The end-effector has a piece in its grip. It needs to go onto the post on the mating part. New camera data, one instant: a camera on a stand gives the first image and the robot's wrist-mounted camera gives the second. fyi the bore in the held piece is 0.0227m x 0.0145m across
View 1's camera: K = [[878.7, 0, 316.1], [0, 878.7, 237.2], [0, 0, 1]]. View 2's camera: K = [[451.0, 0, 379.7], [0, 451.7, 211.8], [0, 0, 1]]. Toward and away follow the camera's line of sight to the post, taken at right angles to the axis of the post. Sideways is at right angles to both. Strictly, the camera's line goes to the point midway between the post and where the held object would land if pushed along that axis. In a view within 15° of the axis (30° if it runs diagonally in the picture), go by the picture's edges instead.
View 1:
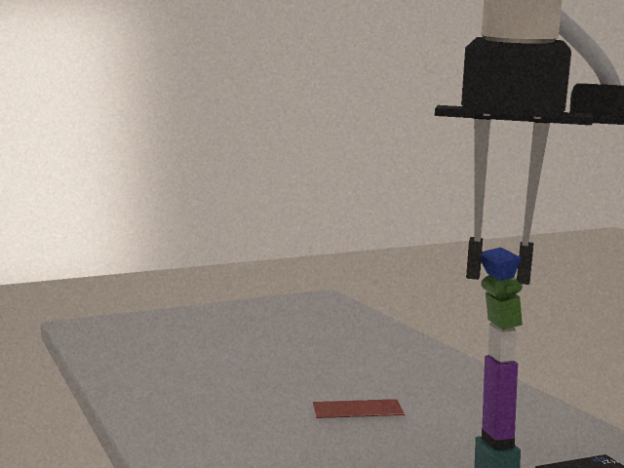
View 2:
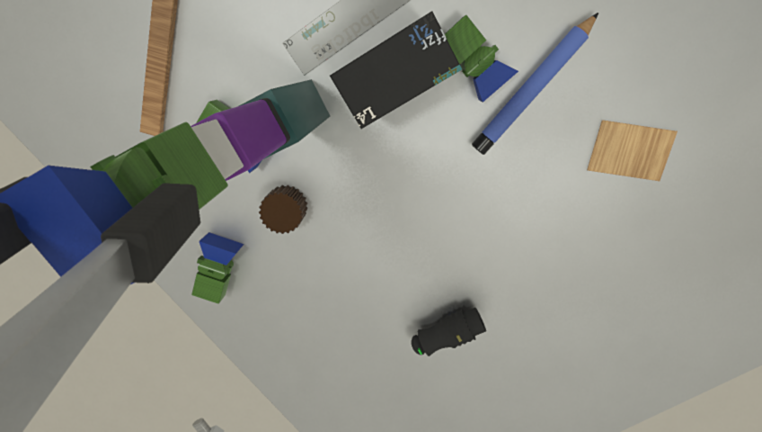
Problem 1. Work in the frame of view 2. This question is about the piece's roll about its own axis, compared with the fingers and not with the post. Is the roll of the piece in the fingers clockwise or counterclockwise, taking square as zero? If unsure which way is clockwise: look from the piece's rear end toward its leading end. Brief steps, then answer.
Across its leading end, its midline runs from [168, 130] to [211, 194]
Square in the fingers, that would run from [185, 127] to [195, 196]
So it's rolled about 30° counterclockwise
So: counterclockwise

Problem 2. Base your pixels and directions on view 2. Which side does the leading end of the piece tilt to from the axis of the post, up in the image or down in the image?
up

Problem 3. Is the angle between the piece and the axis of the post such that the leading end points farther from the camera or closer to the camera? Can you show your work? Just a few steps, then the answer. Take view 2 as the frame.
Leading end at [190, 163]
50 mm back along its center line: [79, 232]
If it were straight, that would be at [97, 210]
The difference has a component of 30.5 px farther from the camera
At about 3.63 px/mm, that's 30.5 / 3.63 = 8.4 mm
Its rear end leans asin(8.4 / 50) = 10° that way, so its leading end points closer to the camera
So: closer
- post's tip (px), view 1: [502, 325]
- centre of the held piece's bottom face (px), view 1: [504, 322]
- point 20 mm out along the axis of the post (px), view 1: [503, 299]
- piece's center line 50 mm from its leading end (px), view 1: [499, 260]
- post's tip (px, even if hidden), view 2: [188, 163]
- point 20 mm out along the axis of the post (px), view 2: [159, 178]
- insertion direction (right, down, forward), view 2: [0.05, -0.32, 0.94]
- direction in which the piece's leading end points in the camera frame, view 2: [0.17, -0.43, 0.88]
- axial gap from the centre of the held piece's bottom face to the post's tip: 2.1 mm
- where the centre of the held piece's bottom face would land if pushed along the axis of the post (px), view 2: [193, 162]
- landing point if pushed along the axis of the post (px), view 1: [504, 325]
